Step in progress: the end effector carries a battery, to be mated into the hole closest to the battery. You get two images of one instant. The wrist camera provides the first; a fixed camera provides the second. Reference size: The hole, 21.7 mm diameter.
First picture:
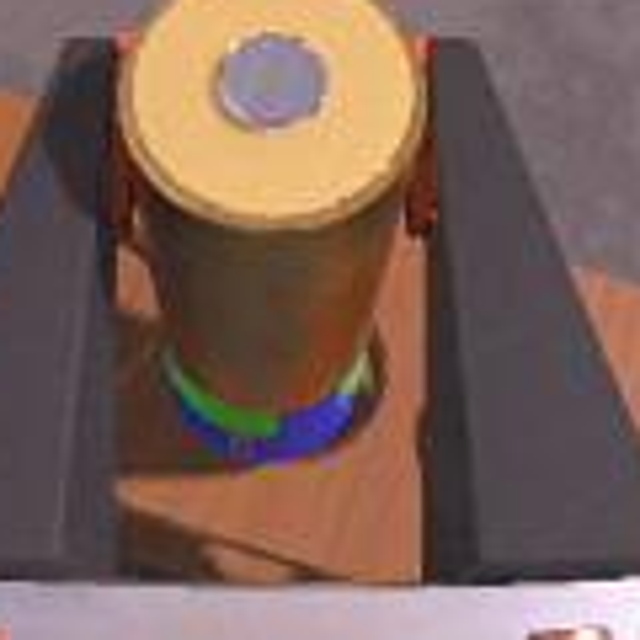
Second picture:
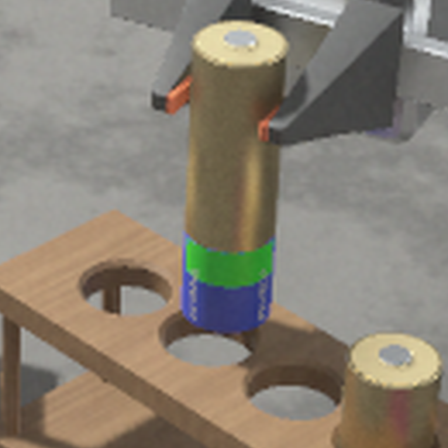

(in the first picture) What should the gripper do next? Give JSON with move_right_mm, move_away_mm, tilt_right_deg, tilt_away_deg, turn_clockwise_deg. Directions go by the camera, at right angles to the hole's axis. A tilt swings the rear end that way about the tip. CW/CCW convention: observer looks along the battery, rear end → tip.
{"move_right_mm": 2.5, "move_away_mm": 2.8, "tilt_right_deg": -1, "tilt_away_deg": 0, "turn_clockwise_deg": 0}
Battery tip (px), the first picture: [264, 373]
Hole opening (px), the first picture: [286, 367]
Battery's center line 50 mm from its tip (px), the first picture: [269, 201]
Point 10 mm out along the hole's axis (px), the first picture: [287, 343]
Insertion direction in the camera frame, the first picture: [0.00, 0.49, 0.87]
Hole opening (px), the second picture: [209, 336]
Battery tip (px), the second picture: [225, 308]
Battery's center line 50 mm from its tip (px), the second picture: [236, 122]
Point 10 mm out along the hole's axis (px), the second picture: [211, 300]
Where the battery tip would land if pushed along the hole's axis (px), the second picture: [224, 333]
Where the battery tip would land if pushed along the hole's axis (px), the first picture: [264, 389]

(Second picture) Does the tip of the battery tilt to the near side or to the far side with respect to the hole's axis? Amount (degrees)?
Near side, 0.3°
